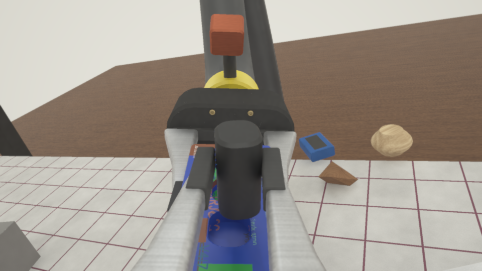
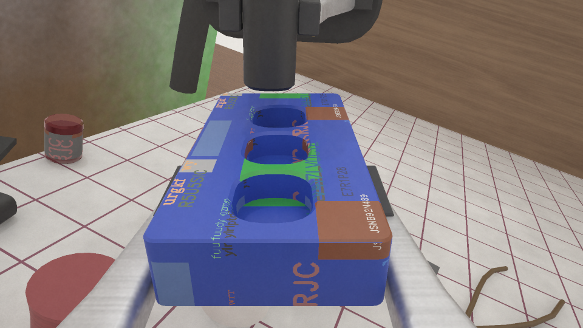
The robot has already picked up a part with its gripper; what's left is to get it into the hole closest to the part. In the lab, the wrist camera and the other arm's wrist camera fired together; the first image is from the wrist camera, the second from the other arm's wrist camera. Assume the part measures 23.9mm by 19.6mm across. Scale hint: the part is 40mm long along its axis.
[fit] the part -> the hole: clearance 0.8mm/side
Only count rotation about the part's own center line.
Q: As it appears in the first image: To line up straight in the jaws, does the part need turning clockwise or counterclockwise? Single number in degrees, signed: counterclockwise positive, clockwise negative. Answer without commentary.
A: -10.1

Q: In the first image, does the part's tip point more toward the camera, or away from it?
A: Away
